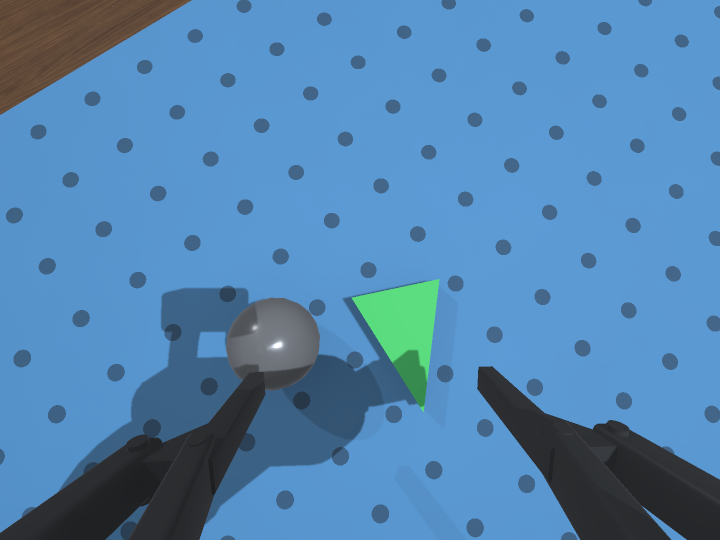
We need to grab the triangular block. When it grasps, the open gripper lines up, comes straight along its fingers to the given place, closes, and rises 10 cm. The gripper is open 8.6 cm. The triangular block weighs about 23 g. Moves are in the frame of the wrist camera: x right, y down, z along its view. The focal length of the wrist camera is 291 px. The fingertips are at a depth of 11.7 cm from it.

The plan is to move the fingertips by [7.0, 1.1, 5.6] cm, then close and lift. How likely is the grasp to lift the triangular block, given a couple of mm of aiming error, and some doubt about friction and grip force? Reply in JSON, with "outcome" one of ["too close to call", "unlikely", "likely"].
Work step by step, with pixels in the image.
Open fingertips: [414, 364] and [556, 361]
Their height above the table: 0.6 cm
Way in: a finger hits the triangular block at [407, 380].
Answer: {"outcome": "unlikely"}
